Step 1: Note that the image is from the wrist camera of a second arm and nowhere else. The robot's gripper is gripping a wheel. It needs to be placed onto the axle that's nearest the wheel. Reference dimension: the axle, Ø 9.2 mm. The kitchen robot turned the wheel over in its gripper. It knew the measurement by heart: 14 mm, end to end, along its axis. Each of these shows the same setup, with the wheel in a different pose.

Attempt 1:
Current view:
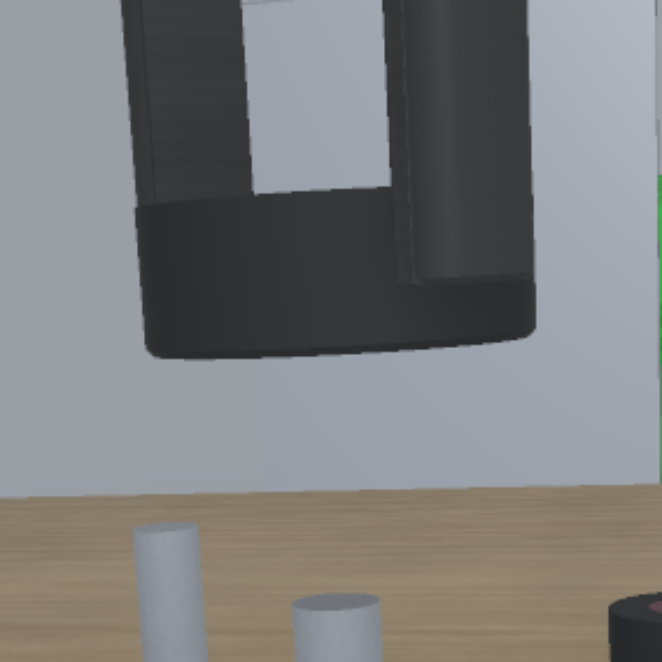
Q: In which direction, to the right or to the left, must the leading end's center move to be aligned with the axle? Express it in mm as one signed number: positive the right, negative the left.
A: -2.0
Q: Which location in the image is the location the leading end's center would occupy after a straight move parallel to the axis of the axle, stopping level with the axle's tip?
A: [354, 601]

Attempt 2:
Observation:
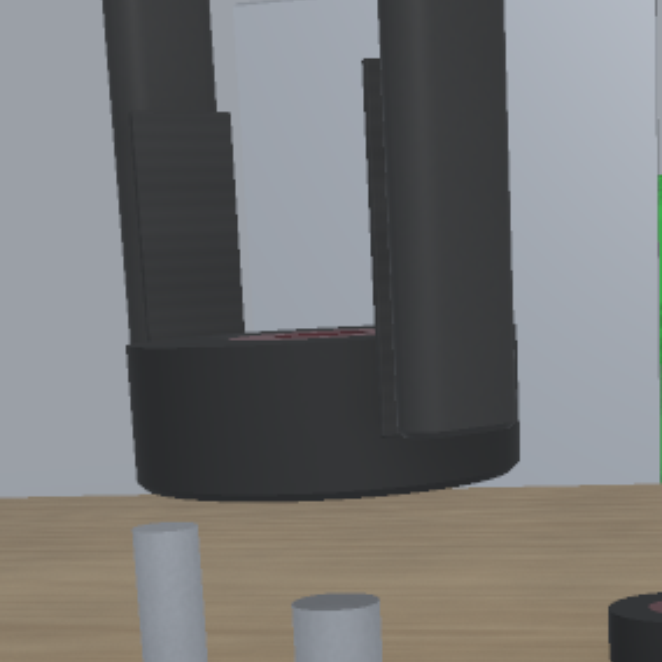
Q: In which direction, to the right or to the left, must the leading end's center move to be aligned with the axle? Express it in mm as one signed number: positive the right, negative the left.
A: 0.0
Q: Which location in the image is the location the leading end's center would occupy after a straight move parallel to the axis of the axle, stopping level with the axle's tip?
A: [335, 601]

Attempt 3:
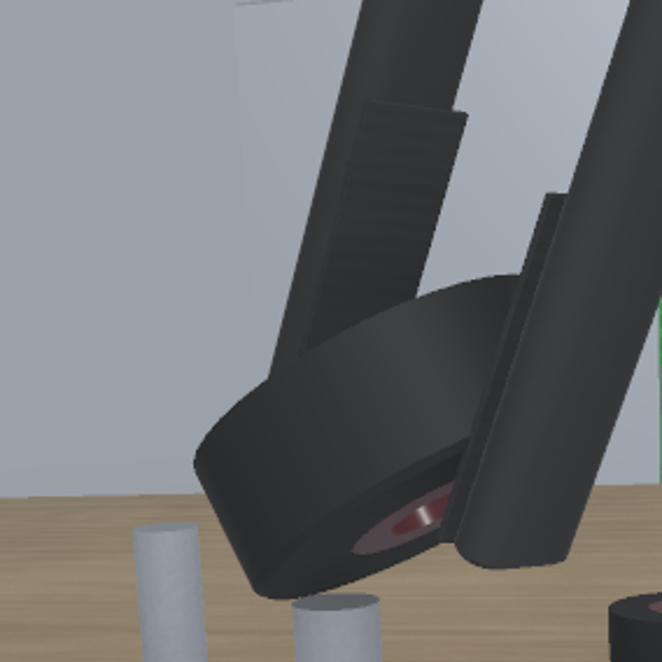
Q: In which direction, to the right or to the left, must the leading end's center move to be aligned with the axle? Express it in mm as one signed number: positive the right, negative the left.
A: -10.6
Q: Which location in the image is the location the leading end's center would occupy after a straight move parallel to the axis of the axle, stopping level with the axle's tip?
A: [439, 610]

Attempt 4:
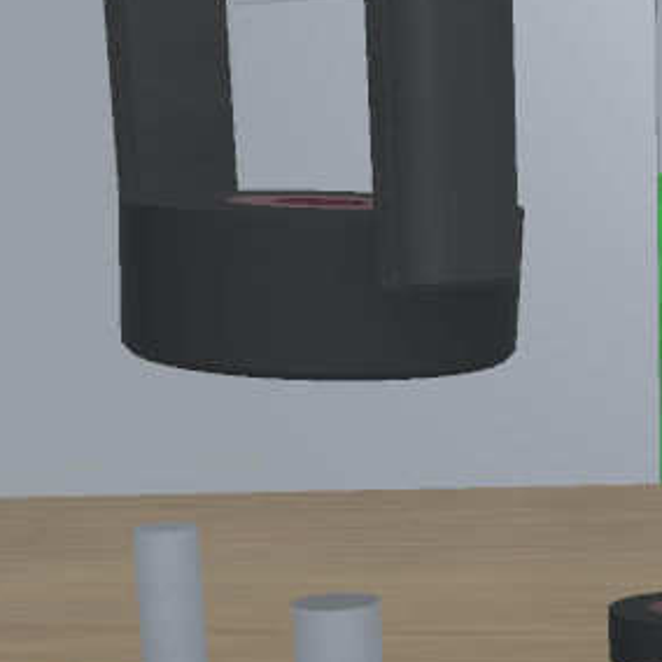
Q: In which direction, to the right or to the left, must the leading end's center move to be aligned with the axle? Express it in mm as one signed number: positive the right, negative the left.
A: 0.3
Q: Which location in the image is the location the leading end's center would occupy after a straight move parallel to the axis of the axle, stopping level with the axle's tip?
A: [332, 605]

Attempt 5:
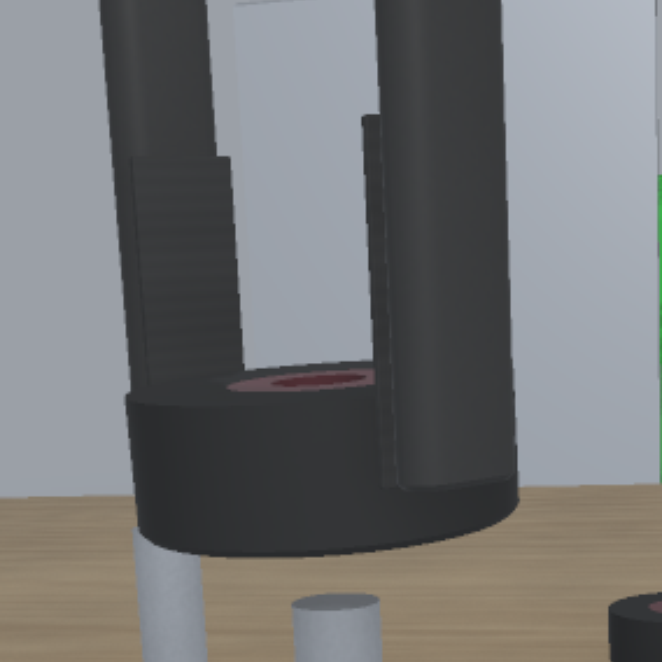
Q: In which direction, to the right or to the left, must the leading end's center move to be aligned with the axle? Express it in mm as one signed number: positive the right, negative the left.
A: 0.2
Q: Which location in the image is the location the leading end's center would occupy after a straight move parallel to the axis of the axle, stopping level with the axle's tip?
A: [333, 601]

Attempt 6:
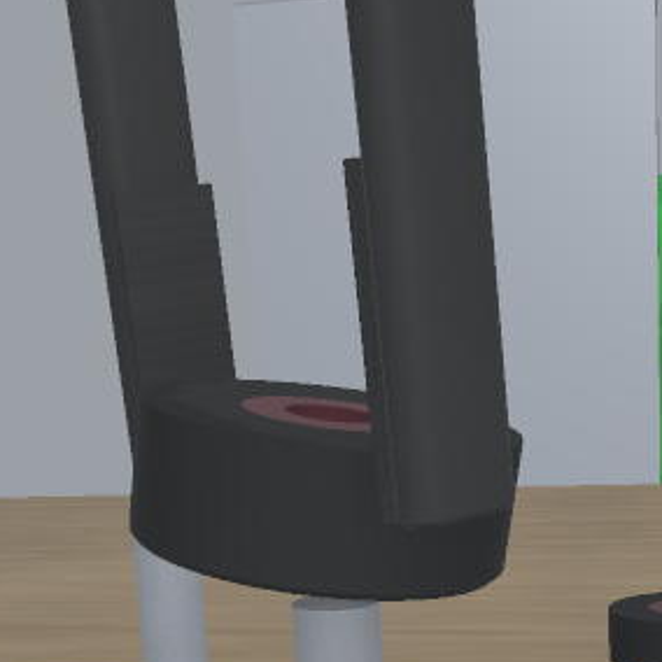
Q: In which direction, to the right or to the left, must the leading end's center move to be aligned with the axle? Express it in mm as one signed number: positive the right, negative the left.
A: 1.7
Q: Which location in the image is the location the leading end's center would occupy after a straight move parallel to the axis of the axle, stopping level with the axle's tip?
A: [319, 600]

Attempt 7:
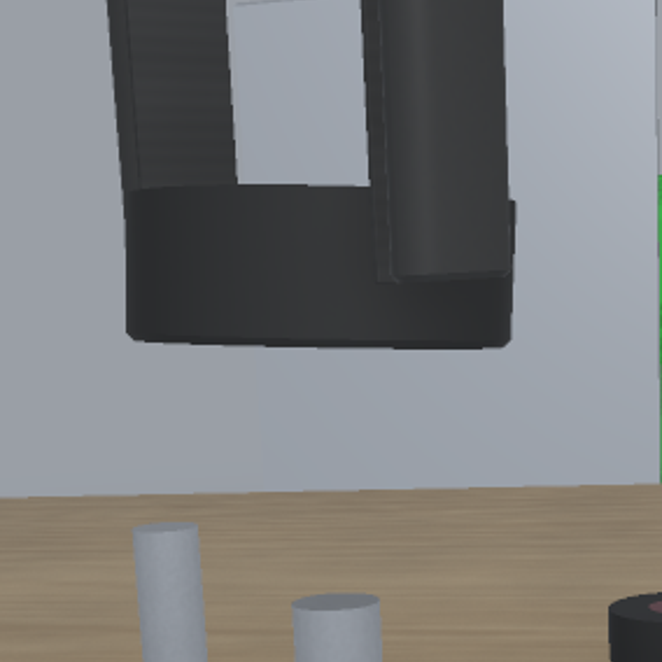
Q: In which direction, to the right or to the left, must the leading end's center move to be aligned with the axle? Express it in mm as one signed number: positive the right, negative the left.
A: 0.3
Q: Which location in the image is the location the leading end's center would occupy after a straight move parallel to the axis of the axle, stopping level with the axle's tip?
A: [332, 597]
